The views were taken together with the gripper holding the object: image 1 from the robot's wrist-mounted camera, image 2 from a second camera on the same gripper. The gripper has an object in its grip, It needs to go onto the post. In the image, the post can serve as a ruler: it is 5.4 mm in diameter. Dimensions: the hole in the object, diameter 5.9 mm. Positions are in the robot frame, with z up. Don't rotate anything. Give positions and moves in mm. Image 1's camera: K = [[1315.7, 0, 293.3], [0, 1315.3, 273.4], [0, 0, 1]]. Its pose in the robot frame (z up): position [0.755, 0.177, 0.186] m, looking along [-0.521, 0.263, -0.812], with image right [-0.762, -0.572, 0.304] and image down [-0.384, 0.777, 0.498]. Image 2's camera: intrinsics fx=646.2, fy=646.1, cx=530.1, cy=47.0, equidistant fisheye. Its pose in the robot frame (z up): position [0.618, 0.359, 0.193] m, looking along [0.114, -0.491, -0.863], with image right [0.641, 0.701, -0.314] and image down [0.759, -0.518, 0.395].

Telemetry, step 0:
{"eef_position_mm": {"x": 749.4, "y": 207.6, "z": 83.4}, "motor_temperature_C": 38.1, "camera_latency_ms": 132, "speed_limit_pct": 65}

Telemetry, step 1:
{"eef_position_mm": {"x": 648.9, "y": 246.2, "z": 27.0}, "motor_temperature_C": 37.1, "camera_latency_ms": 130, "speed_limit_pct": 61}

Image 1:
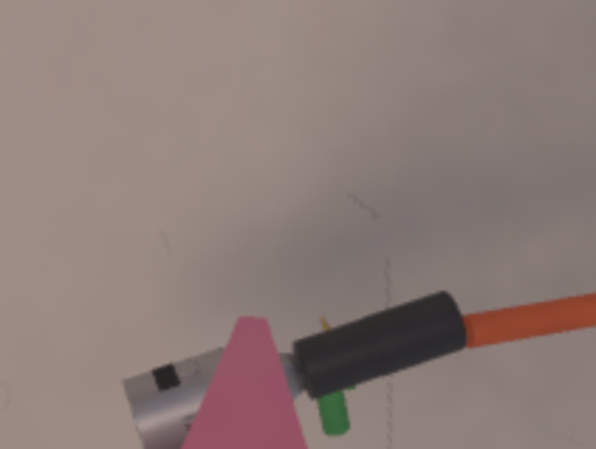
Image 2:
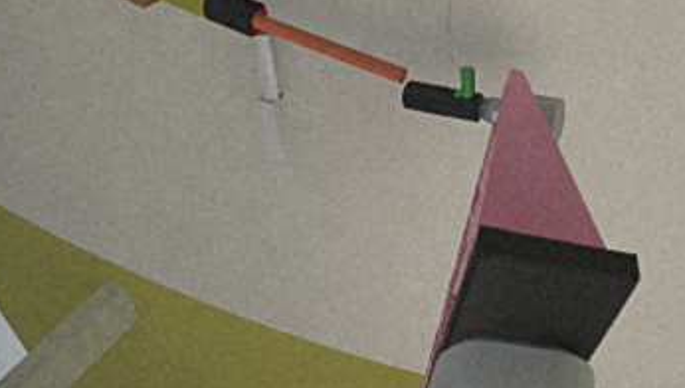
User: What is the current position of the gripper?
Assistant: {"x": 648.9, "y": 246.2, "z": 27.0}

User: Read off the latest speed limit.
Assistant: 61%

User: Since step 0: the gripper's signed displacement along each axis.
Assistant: {"x": -100.5, "y": 38.6, "z": -56.4}
